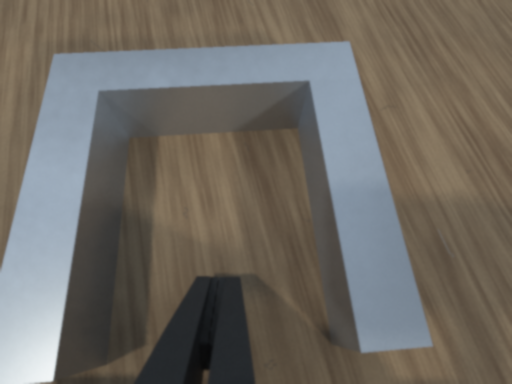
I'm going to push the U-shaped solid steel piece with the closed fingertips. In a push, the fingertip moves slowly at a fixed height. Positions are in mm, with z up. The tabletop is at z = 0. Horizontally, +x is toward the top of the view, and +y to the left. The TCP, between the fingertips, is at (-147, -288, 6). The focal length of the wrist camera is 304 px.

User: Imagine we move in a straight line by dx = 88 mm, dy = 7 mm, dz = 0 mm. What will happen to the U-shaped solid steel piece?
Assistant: It slides along with almost no turn.

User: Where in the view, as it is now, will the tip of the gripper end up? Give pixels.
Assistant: (213, 75)

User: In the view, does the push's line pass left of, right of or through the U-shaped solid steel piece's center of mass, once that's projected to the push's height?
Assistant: Through it
